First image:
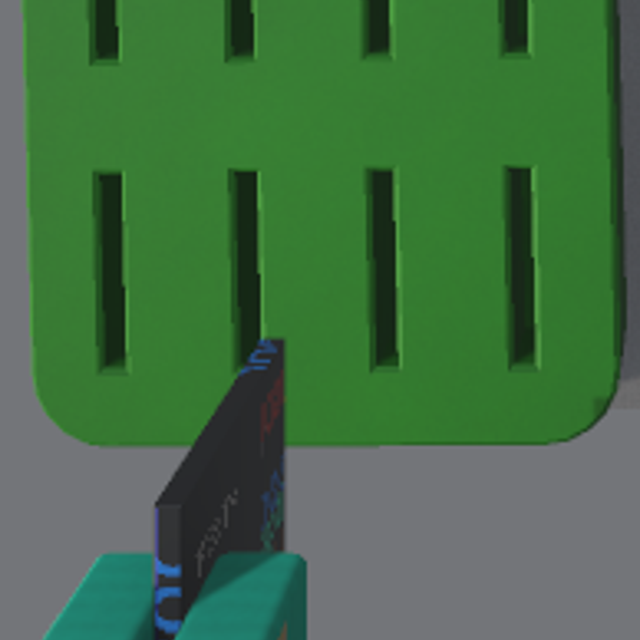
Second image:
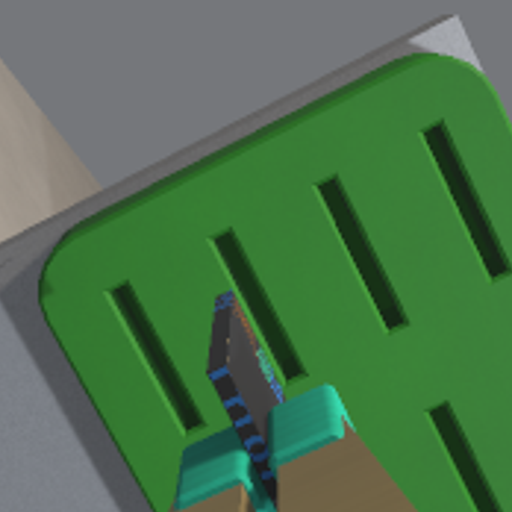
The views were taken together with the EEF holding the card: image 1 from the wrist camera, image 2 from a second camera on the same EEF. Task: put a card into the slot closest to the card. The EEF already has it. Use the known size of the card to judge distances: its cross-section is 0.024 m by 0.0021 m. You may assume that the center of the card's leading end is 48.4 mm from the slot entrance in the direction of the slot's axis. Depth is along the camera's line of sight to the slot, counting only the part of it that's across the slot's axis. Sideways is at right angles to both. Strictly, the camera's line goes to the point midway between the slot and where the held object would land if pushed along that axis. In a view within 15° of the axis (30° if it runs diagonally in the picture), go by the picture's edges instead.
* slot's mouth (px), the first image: (383, 269)
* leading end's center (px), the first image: (274, 464)
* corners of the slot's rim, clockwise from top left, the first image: (370, 171), (392, 171), (397, 367), (375, 368)
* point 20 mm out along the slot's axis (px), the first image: (345, 331)
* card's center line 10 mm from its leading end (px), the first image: (246, 517)
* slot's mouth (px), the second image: (258, 308)
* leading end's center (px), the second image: (268, 383)
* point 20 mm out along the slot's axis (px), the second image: (264, 338)
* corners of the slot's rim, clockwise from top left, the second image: (212, 240), (229, 231), (303, 374), (286, 382)
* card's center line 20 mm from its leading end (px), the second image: (270, 438)
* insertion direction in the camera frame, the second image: [-0.05, -0.25, 0.97]
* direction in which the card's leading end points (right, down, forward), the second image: [-0.01, -0.26, 0.96]
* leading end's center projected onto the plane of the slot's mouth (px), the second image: (253, 299)
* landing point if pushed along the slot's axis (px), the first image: (384, 282)
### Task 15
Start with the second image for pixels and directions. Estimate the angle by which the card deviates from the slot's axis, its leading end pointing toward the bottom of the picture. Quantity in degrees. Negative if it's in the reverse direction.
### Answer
-1
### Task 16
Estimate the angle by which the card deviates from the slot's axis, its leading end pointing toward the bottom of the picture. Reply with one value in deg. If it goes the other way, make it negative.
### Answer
-1
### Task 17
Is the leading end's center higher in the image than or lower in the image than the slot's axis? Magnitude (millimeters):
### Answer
1.4 mm higher
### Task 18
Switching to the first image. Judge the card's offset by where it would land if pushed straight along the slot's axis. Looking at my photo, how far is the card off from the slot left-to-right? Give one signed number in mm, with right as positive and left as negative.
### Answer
+0.9 mm
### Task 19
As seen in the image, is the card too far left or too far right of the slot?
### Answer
Too far right
